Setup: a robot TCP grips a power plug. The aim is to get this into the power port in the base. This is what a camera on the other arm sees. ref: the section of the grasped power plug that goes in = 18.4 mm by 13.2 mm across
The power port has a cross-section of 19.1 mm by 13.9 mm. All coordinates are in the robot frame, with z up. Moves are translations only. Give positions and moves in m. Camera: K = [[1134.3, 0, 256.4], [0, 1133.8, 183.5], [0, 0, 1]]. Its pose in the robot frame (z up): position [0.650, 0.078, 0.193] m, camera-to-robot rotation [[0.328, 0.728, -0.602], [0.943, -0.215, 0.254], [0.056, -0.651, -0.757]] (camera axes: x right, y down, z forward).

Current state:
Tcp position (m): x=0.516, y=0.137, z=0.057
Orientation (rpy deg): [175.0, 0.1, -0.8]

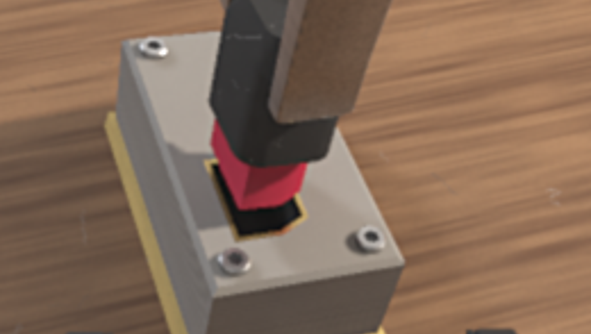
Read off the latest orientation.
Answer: [175.0, 0.1, -0.8]
